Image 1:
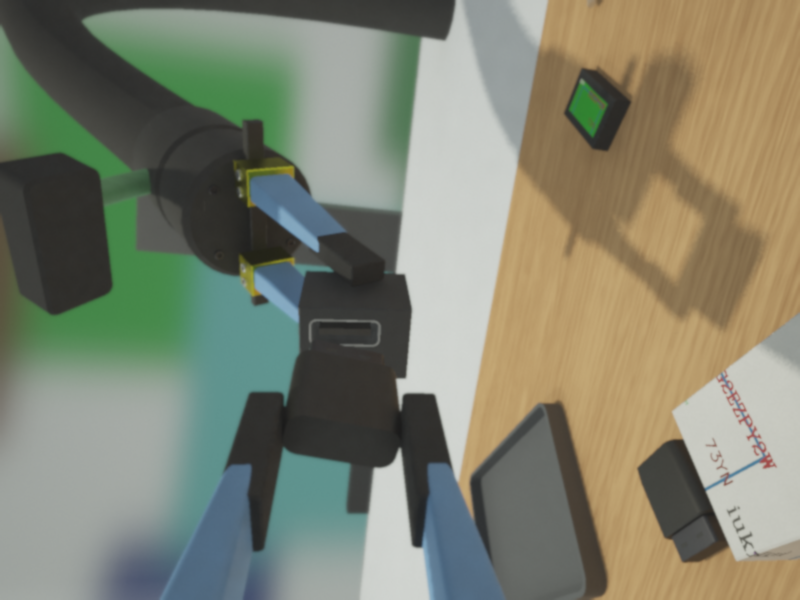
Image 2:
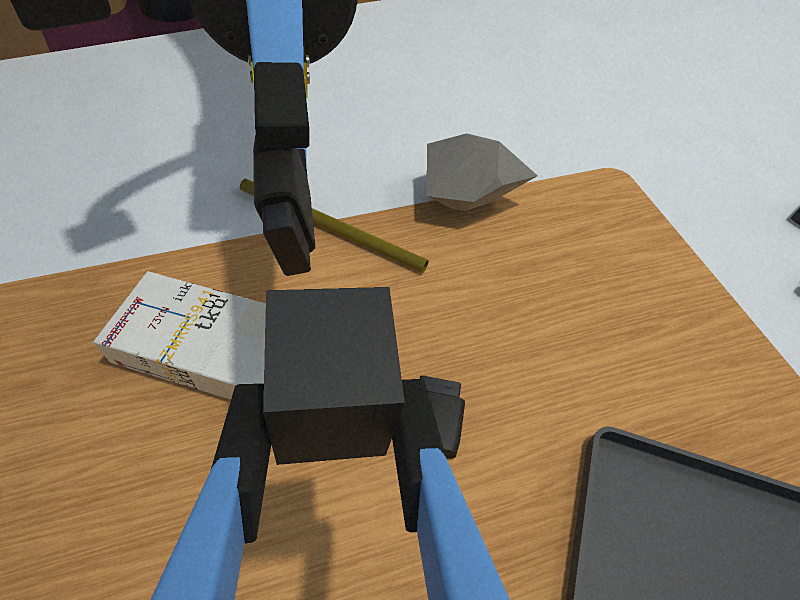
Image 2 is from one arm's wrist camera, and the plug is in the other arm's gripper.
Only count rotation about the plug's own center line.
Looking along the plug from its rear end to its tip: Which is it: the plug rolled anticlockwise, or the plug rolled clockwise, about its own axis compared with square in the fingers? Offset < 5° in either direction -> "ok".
clockwise

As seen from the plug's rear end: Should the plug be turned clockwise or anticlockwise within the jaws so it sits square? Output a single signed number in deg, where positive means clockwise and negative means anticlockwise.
-13
